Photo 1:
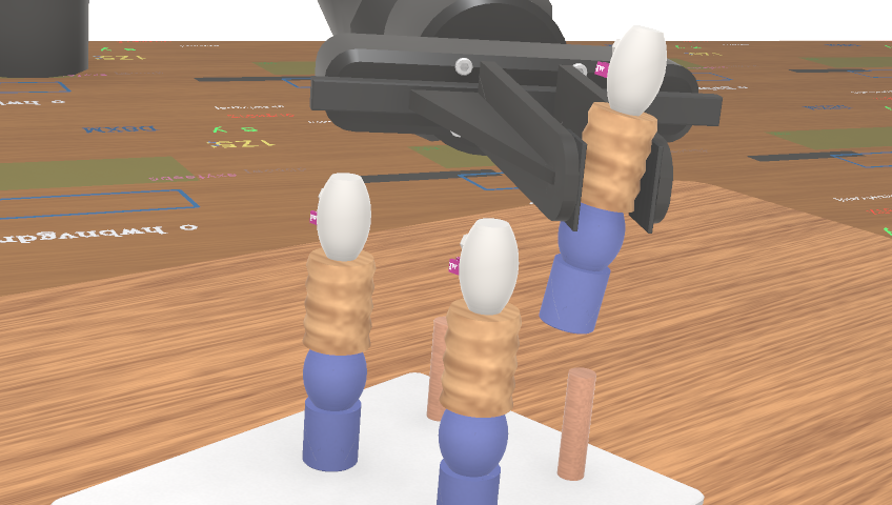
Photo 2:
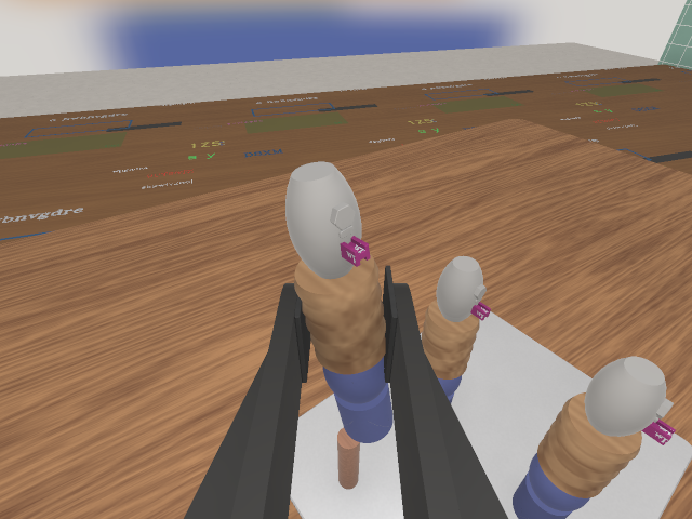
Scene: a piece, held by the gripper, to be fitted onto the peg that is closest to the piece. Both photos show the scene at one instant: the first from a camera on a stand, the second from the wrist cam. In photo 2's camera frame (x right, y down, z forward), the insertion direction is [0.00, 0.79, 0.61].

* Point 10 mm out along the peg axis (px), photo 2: (348, 418)
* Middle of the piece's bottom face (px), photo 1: (566, 323)
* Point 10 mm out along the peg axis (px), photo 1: (587, 333)
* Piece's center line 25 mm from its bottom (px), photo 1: (594, 223)
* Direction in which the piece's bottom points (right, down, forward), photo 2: [0.15, 0.79, 0.60]
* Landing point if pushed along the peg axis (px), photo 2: (366, 441)
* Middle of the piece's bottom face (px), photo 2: (367, 418)
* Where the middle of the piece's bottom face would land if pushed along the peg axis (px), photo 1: (560, 370)
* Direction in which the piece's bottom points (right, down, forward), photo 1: [-0.23, 0.93, 0.28]
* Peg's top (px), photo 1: (582, 372)
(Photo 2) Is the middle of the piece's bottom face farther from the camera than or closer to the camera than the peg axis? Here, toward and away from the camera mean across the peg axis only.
Closer
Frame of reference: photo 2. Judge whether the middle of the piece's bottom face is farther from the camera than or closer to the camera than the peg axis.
Closer
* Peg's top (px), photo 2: (348, 437)
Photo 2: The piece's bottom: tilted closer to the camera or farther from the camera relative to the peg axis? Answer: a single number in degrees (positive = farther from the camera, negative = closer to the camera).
-0.2
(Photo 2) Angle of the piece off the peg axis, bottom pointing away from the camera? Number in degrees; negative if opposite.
-0.2
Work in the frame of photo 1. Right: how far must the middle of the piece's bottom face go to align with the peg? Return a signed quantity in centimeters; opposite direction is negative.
0.52
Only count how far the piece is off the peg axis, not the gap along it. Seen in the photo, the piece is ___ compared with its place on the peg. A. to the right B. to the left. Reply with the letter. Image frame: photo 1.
B
